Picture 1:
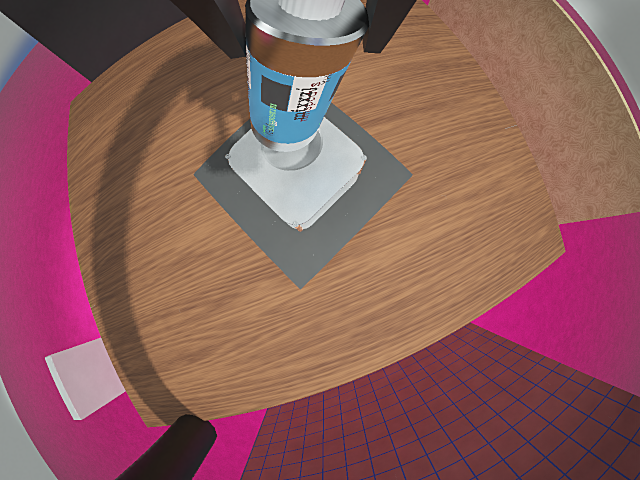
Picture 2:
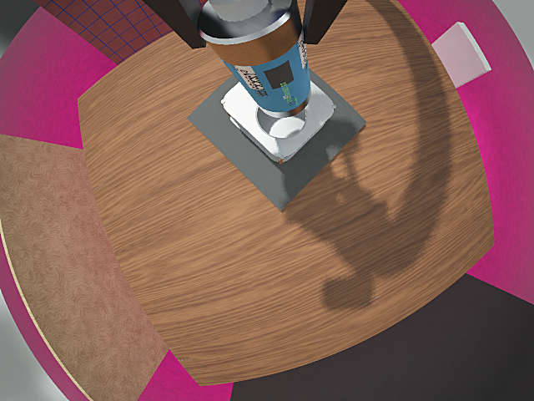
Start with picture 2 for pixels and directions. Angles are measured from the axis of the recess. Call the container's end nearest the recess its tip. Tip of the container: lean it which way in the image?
Left
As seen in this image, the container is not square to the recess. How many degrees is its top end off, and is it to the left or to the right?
12.8 degrees, to the left
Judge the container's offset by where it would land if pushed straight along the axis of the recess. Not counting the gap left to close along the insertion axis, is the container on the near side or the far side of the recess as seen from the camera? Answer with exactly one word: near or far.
far
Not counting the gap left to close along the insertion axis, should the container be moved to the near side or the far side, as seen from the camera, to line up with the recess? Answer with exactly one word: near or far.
near
